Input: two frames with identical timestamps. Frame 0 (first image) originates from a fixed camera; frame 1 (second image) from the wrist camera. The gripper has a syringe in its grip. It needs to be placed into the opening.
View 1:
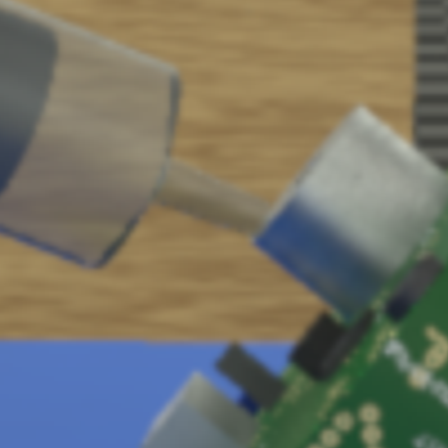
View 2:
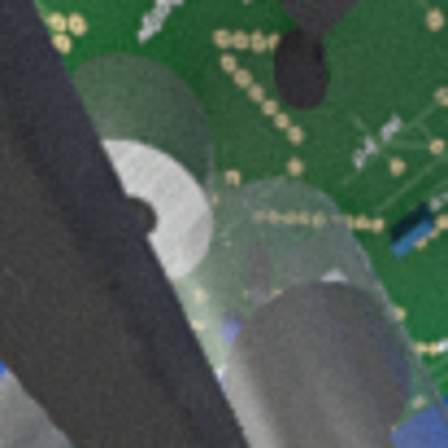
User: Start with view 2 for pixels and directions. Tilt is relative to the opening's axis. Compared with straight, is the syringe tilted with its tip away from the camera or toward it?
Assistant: It's tilted with its tip away from the camera.

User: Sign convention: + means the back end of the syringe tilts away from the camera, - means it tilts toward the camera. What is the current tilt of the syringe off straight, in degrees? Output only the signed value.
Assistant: -7

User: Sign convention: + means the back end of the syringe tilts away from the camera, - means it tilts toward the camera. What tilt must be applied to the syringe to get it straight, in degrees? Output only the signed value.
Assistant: +7

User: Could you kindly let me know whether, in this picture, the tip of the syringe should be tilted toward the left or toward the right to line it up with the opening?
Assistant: The tip should be tilted toward the right.

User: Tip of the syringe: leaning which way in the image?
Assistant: Left

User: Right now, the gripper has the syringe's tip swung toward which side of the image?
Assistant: Left

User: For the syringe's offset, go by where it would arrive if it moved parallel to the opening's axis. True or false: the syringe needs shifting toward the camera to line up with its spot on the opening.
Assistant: False

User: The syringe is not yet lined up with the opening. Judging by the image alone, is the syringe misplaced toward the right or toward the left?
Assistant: Toward the right
